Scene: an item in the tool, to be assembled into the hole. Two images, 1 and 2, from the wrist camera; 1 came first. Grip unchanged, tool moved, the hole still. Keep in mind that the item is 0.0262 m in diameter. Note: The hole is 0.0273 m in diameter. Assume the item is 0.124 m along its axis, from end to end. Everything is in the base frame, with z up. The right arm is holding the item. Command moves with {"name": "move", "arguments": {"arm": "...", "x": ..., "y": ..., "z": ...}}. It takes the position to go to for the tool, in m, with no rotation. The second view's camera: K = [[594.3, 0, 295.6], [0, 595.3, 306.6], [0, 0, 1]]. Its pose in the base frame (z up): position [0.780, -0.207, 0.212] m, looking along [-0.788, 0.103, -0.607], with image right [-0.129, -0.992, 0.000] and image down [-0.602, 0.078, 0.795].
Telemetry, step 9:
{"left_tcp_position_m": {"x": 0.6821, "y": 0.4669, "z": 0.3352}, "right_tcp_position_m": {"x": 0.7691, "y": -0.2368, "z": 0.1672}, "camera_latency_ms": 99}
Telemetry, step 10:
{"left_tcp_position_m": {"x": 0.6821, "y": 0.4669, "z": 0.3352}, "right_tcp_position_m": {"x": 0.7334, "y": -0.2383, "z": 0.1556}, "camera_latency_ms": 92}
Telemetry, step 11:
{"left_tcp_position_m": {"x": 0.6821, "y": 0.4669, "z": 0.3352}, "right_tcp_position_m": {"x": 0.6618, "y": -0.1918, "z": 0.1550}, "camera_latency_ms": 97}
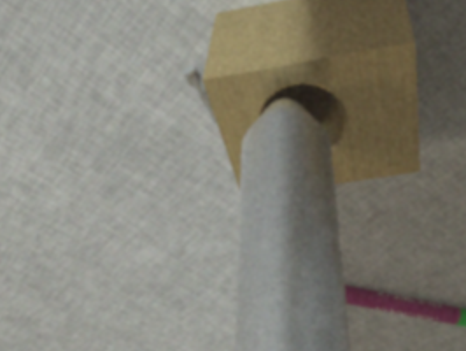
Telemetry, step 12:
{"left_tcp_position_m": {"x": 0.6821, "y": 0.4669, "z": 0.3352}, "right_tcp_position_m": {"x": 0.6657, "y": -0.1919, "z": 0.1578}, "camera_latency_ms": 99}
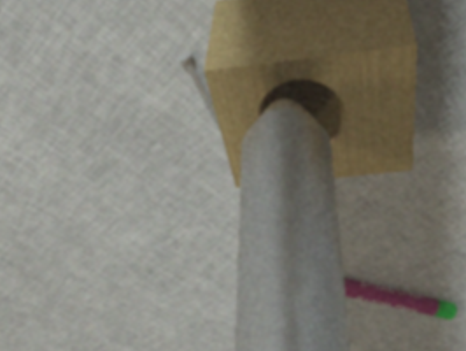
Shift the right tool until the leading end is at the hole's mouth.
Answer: {"name": "move", "arguments": {"arm": "right", "x": 0.6574, "y": -0.1959, "z": 0.1480}}
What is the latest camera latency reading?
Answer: 99 ms
